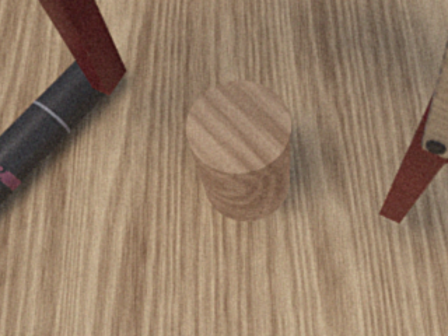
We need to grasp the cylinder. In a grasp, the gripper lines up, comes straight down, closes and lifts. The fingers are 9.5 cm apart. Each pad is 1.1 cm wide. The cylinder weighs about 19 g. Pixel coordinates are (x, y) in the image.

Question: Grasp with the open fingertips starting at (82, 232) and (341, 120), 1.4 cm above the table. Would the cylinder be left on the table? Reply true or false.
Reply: false
